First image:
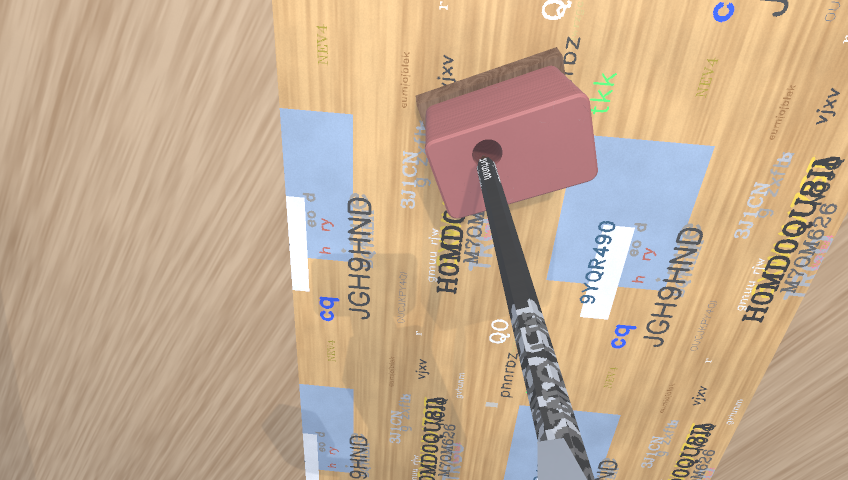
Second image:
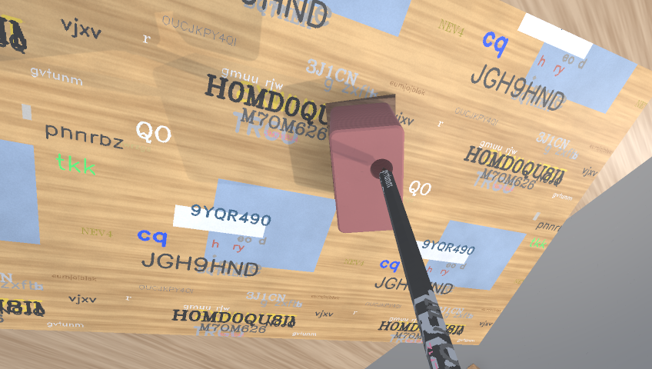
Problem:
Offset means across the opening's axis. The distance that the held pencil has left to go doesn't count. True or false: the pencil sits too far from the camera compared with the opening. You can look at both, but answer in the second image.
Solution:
False
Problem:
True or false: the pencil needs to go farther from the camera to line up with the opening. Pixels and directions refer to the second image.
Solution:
True
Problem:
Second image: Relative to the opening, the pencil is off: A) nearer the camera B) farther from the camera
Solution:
A
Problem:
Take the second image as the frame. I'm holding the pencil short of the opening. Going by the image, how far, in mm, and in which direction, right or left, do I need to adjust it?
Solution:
1.2 mm, left
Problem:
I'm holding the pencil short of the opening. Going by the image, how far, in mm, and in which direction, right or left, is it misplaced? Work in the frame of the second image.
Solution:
1.2 mm, right
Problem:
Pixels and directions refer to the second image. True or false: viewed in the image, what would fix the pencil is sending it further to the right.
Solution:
False
